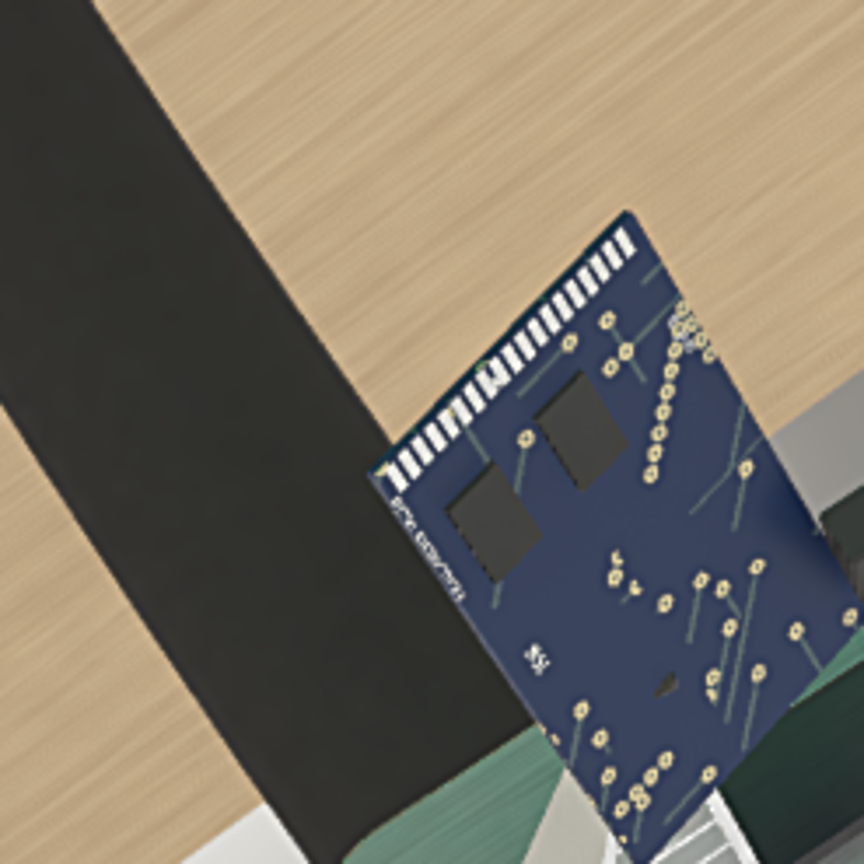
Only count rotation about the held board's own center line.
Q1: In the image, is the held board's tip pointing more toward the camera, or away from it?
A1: Toward

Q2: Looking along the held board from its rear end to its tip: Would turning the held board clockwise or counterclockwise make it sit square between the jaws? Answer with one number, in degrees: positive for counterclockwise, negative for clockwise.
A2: 19
